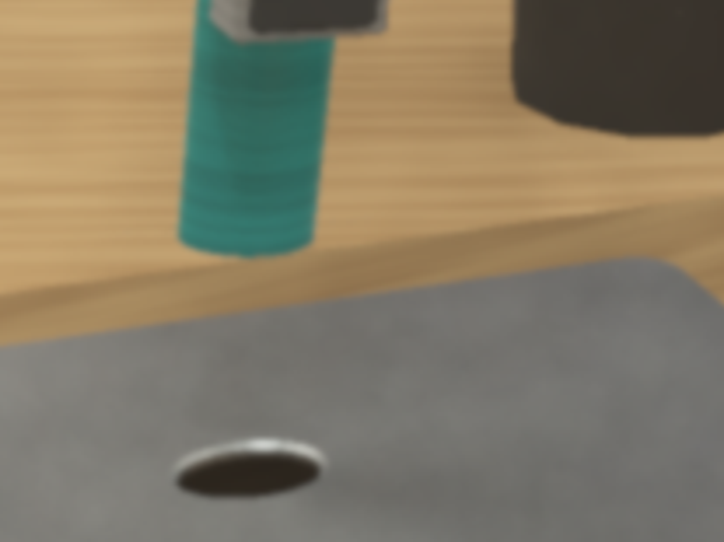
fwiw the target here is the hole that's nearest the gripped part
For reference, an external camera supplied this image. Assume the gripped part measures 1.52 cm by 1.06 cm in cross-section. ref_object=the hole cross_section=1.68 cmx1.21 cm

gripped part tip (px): (246, 236)
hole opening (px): (249, 469)
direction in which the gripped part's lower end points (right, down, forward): [-0.10, 0.87, 0.49]
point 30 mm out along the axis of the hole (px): (246, 219)
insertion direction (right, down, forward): [0.00, 0.89, 0.45]
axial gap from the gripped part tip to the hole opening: 28.0 mm
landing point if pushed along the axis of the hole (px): (248, 468)

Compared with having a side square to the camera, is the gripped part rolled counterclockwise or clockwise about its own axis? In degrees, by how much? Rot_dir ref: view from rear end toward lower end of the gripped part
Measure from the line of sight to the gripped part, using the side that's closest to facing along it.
20.4° counterclockwise

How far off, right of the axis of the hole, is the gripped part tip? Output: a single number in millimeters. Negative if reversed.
-0.1

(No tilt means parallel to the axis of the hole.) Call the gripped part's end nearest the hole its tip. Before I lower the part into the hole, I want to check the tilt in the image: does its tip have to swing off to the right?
Yes

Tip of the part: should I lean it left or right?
Right.

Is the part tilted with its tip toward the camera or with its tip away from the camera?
It's tilted 2.6° with its tip away from the camera.

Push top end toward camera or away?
away
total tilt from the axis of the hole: 6.0°
